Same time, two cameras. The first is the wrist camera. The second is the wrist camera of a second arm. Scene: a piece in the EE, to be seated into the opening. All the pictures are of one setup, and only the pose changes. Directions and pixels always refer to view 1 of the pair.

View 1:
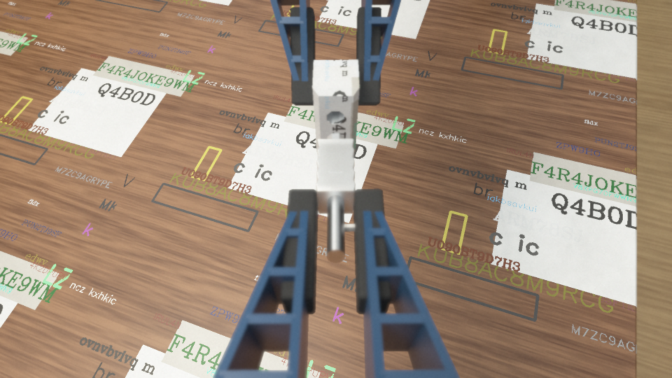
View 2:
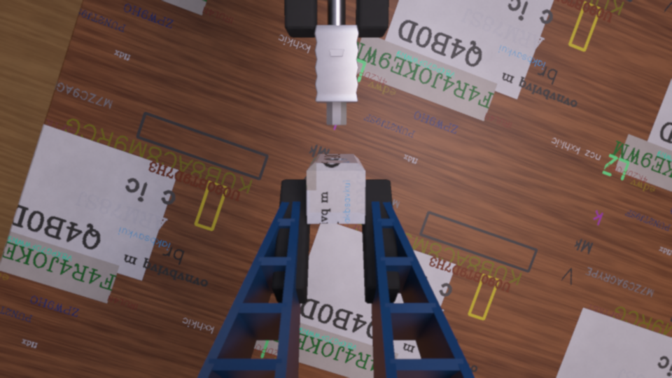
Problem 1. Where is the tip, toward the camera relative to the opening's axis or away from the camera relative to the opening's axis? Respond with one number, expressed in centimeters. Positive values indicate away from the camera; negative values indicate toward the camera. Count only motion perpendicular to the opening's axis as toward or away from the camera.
0.00
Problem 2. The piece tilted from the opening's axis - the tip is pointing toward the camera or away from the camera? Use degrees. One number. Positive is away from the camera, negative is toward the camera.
0.0
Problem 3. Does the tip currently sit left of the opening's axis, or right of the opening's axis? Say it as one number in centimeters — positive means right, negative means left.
0.00
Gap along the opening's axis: 0.98 cm

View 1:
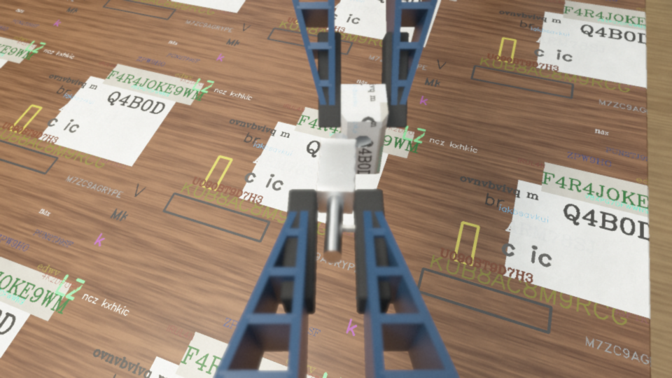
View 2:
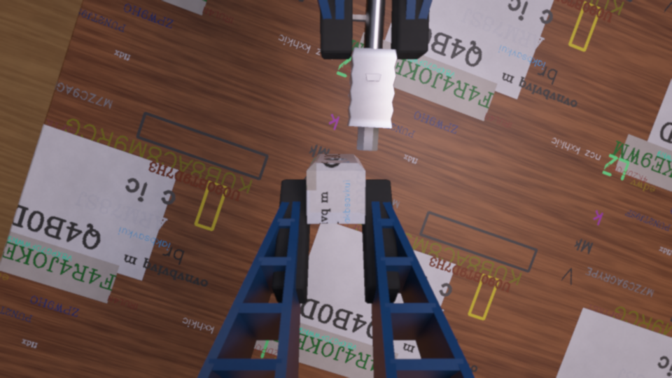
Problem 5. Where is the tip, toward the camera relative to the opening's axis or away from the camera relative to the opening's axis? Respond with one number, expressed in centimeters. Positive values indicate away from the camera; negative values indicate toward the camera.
-0.58
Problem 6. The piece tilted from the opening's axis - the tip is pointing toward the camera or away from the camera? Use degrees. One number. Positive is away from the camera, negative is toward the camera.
-0.5
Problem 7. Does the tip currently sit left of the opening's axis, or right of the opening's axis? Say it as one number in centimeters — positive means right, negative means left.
-0.80
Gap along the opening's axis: 0.31 cm

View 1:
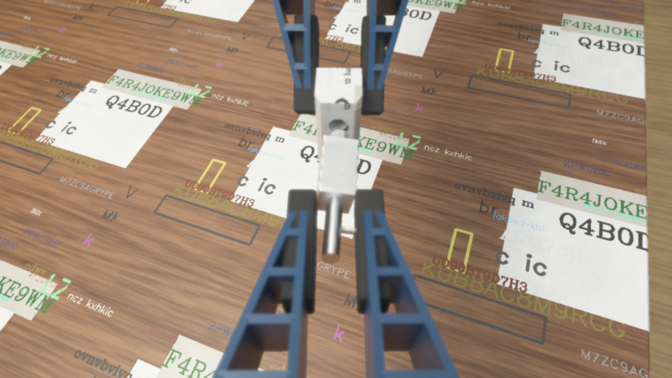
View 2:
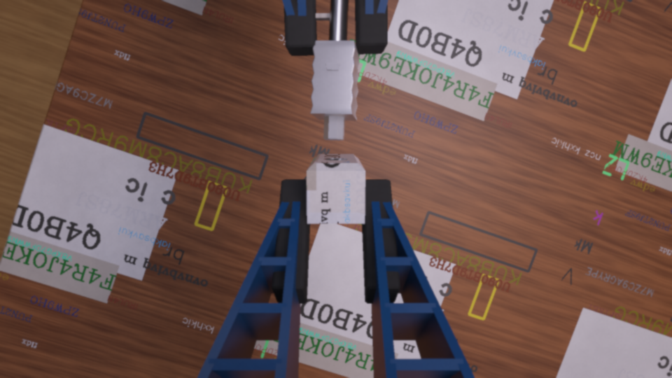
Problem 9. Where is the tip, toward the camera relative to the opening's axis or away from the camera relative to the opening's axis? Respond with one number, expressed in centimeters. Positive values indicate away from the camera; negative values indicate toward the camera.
-0.15
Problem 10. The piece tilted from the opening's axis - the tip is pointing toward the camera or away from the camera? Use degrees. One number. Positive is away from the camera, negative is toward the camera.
-7.3
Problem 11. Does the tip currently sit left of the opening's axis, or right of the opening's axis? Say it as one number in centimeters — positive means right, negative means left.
+0.08
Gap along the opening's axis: 0.57 cm

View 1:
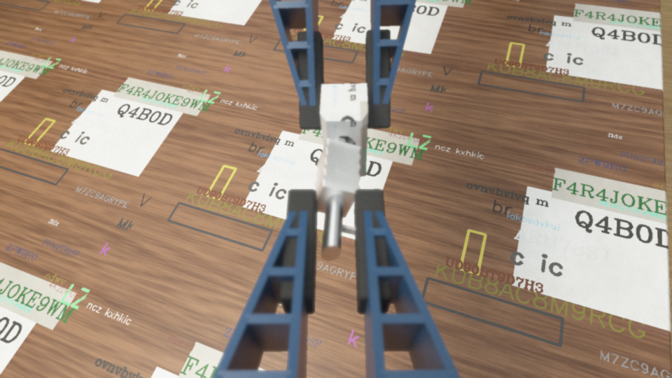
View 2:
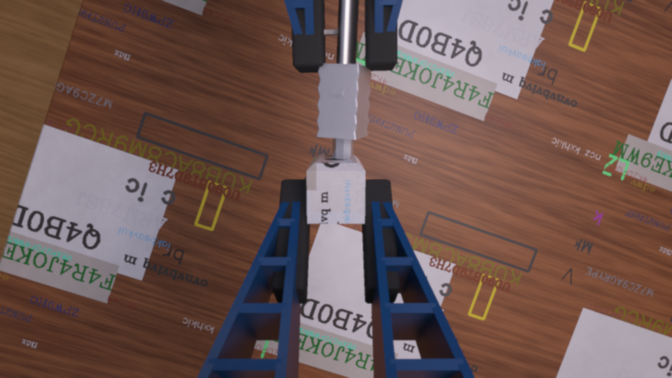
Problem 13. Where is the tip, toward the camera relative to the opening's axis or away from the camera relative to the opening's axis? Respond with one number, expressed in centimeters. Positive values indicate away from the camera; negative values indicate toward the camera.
+0.01
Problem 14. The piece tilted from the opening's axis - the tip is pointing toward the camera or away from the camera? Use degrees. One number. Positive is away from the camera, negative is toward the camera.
+3.5
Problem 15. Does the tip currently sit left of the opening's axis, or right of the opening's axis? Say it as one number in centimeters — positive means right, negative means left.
-0.17
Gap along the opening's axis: 0.03 cm
